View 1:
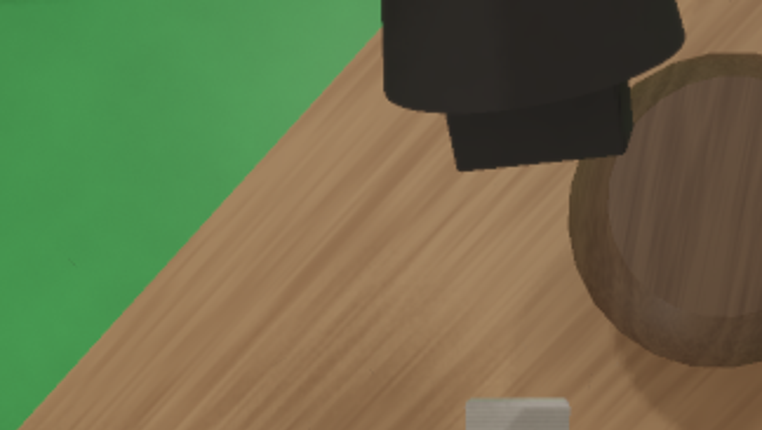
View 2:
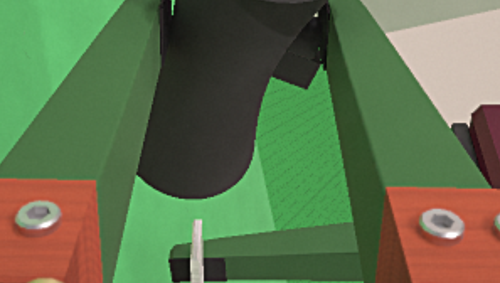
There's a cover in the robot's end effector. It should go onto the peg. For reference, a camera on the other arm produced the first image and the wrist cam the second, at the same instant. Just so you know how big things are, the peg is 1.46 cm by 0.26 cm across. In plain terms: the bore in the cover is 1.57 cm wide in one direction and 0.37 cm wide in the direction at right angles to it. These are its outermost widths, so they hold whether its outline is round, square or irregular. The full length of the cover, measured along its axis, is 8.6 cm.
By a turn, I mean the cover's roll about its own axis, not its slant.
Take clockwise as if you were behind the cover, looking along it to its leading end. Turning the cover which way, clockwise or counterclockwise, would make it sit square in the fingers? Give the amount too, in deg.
counterclockwise, 13.3°
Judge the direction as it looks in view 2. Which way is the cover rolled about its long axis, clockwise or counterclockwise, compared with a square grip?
clockwise
